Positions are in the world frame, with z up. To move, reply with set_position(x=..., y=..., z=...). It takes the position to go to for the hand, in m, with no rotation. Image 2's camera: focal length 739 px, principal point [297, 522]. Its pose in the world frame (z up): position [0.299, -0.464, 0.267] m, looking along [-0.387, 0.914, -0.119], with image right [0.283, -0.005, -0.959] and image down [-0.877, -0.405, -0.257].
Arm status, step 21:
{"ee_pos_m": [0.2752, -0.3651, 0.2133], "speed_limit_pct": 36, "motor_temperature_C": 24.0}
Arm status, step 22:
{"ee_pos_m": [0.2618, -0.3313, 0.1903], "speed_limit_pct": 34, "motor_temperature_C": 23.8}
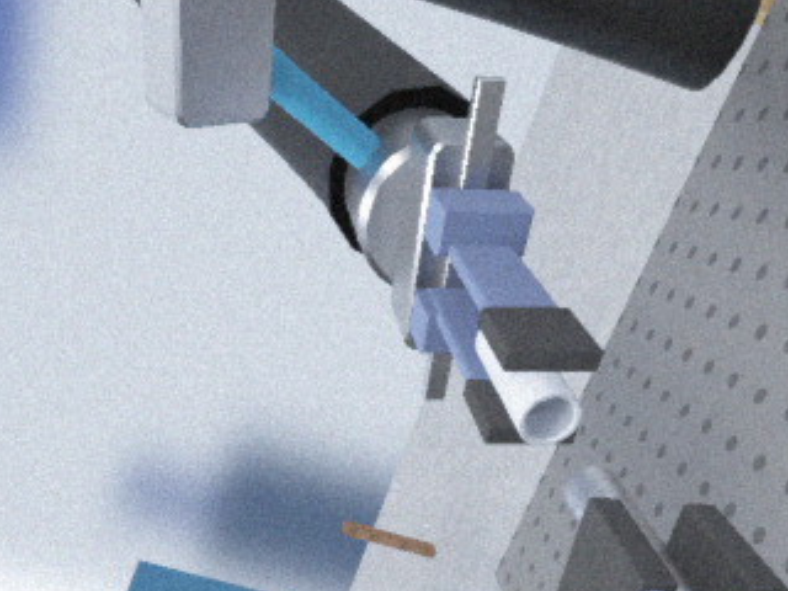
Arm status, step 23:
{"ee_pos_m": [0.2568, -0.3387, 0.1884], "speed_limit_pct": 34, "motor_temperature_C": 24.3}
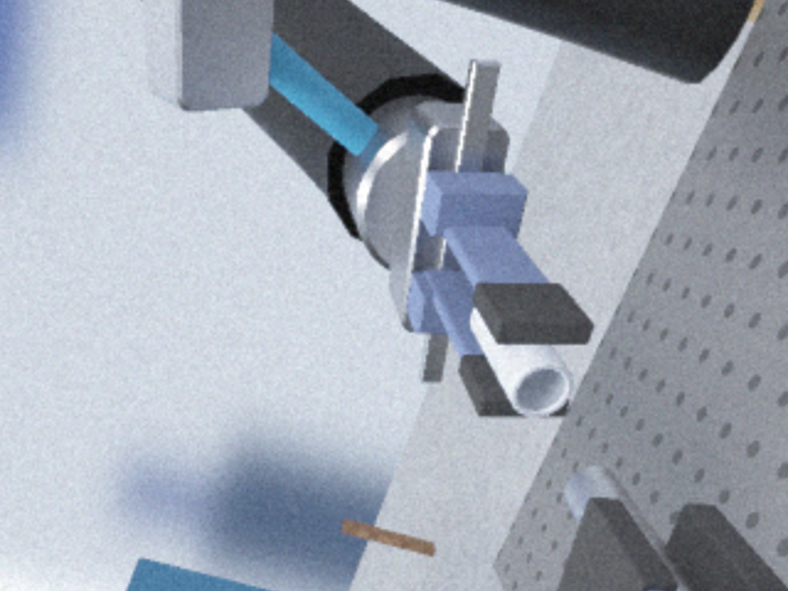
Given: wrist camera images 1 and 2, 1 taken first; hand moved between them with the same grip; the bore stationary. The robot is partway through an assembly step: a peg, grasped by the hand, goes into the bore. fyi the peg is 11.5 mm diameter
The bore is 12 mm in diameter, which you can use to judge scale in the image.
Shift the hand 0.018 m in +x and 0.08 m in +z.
set_position(x=0.2748, y=-0.3387, z=0.2684)
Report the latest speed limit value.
34%
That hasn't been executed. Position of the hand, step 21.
[0.2752, -0.3651, 0.2133]
